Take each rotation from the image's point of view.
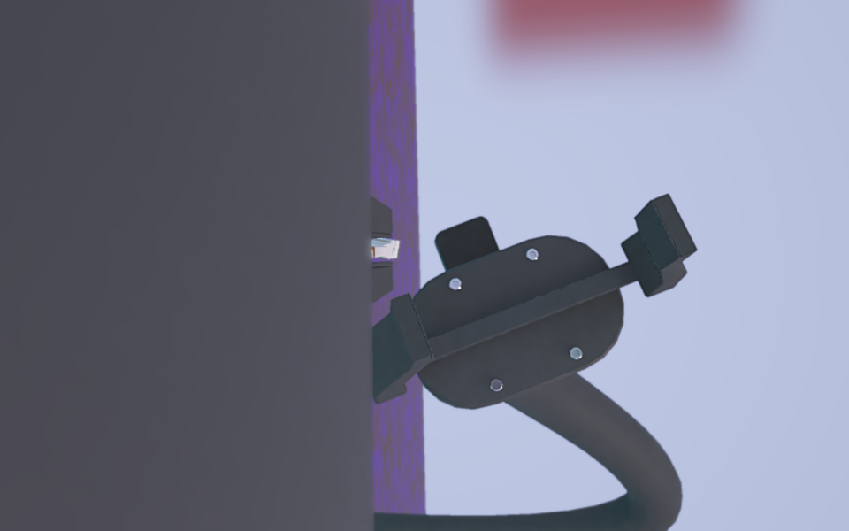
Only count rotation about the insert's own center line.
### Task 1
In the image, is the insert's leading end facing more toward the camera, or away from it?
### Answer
Away

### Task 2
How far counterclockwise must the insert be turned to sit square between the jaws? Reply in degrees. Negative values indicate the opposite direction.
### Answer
+9

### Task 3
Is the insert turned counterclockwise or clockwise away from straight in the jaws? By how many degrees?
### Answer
Clockwise, 9°
